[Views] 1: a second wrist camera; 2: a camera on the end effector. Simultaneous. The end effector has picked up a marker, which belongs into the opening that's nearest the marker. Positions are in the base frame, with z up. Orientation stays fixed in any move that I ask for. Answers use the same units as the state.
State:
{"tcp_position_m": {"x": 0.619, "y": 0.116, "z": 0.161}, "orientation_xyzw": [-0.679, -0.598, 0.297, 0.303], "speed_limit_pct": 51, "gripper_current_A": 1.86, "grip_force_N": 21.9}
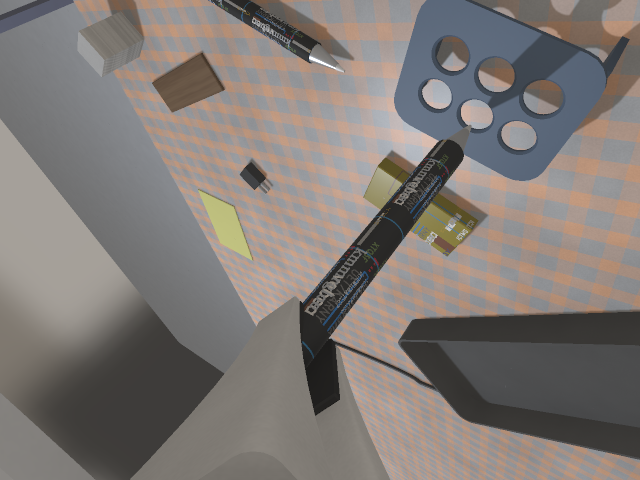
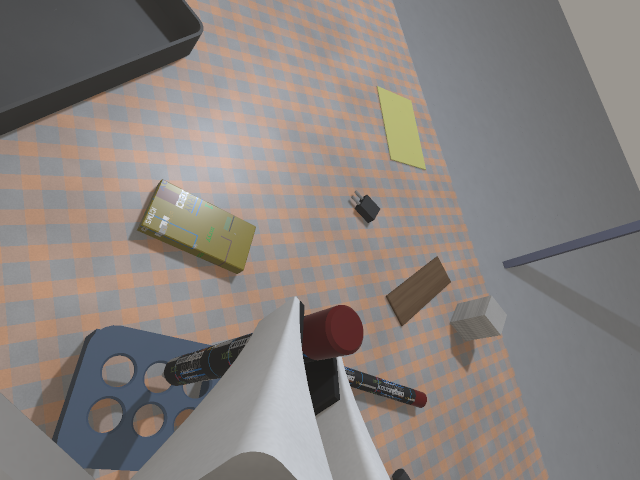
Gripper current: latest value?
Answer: 1.86 A
